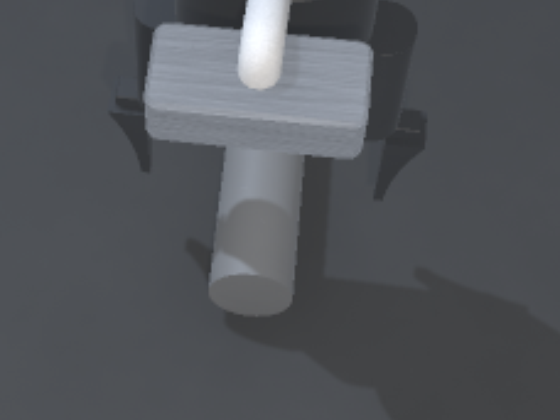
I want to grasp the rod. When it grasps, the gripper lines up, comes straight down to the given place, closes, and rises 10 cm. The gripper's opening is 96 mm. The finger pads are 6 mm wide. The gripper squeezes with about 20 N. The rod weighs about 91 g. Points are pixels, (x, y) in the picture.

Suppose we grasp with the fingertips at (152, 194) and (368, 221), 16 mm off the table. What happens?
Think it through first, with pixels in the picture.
Way in: clear.
The fingers overlap it by 20 mm from their tips.
Width at the pads: 35 mm
Once gripped, the pads press on it head-on.
Weight: about 91 g
Center of mass: (260, 196), 5 mm horizontally from the middle of where it's gripped
The pads can hold that.
Answer: It's held firmly, and lifts cleanly.
